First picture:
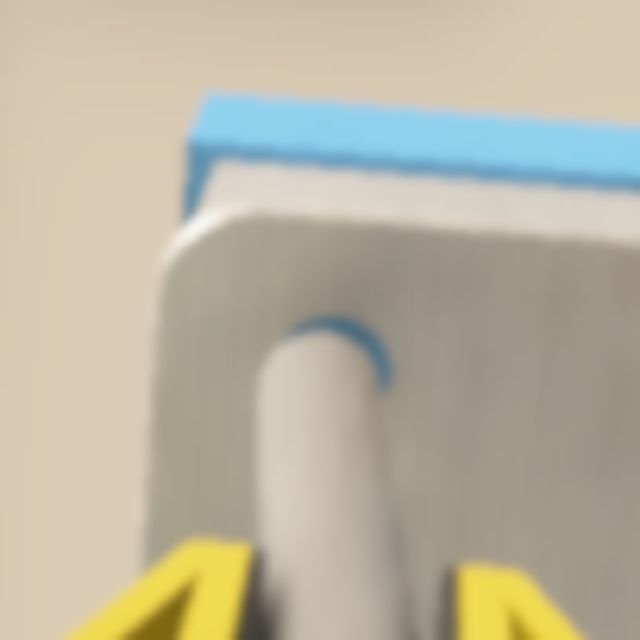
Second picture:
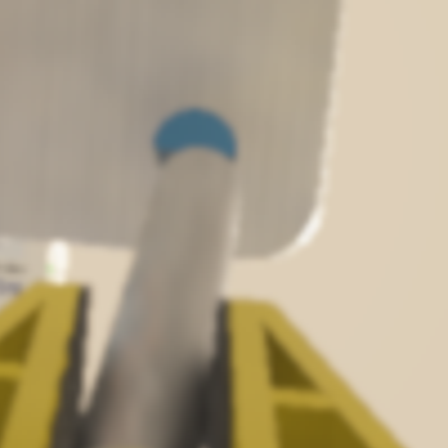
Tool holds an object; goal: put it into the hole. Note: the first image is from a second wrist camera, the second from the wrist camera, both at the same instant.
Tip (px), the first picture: [319, 392]
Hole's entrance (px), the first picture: [332, 375]
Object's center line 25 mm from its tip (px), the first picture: [325, 476]
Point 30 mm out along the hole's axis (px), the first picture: [323, 467]
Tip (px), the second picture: [199, 189]
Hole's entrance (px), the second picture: [194, 149]
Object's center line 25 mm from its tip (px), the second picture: [183, 255]
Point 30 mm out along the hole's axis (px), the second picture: [188, 222]
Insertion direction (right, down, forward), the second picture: [0.10, -0.28, 0.95]
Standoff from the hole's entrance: 12.2 mm
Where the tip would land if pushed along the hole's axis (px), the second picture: [201, 161]
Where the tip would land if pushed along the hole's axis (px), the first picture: [323, 357]

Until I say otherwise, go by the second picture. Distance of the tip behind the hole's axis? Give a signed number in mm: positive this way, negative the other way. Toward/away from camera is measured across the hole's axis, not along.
1.6

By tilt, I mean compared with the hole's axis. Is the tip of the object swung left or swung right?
It's swung right.

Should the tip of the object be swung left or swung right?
It should be swung left.

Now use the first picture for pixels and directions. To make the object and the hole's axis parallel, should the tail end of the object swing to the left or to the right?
Left

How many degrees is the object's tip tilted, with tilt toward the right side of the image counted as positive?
-3°

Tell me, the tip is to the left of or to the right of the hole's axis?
Left

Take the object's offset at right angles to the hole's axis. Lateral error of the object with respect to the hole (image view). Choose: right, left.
Left
